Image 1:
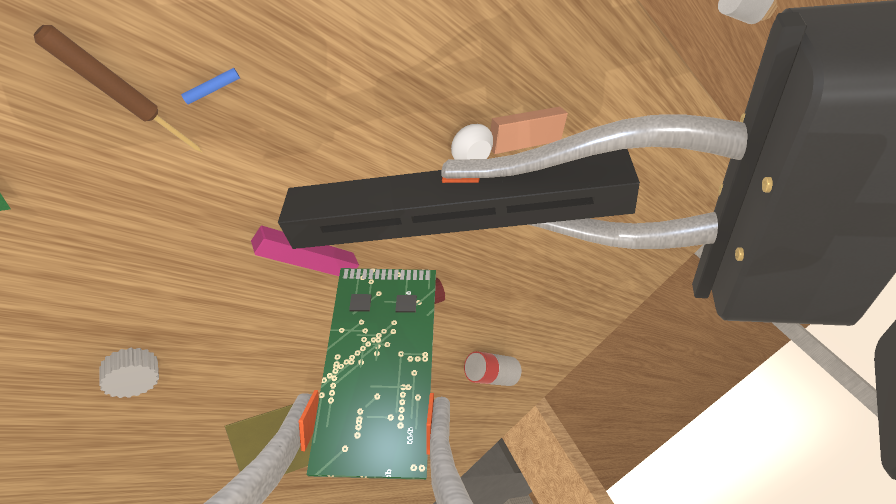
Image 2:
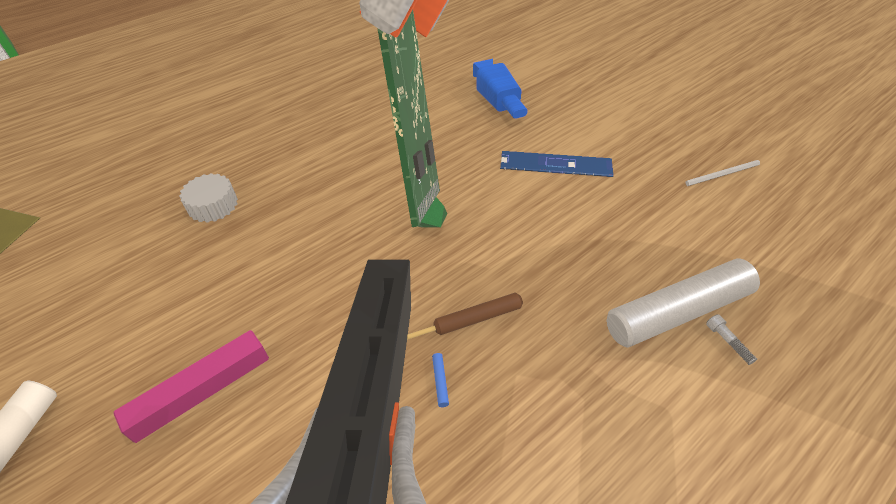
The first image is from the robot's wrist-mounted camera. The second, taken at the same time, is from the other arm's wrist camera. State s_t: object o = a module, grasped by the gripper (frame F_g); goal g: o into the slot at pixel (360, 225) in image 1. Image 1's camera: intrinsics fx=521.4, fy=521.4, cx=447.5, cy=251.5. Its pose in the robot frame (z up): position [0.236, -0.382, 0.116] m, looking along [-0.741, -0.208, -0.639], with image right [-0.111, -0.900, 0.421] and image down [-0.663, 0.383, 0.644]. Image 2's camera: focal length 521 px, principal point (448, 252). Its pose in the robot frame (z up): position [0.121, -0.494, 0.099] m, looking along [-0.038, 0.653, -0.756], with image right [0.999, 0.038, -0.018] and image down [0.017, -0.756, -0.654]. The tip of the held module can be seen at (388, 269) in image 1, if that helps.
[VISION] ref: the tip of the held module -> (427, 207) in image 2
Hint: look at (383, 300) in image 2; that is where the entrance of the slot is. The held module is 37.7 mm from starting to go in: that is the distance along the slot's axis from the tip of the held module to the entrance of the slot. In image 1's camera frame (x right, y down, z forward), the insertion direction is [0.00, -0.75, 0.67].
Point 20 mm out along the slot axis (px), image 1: (354, 264)
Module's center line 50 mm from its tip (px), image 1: (371, 428)
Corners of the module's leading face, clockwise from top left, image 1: (340, 267), (435, 269), (436, 272), (341, 270)
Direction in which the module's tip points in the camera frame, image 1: [0.03, -0.83, 0.55]
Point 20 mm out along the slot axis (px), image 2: (380, 243)
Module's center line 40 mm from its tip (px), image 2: (401, 42)
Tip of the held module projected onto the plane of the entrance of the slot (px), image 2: (429, 331)
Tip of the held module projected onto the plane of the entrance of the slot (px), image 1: (396, 191)
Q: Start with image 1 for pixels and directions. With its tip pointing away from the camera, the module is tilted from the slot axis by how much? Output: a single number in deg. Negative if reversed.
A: -8.3
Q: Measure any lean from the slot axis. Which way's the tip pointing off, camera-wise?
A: Toward the camera.
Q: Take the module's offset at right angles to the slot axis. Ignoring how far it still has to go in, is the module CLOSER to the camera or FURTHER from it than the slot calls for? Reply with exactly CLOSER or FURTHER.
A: CLOSER
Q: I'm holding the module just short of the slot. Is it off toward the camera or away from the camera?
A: It's off toward the camera.
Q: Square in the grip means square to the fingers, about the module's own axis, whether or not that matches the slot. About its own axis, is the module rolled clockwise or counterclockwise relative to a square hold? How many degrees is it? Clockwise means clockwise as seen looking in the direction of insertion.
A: 0.0°
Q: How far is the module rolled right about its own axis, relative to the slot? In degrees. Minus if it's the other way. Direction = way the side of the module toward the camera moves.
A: 8.5
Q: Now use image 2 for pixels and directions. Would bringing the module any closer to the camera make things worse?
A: Yes
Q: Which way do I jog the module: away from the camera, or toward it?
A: away
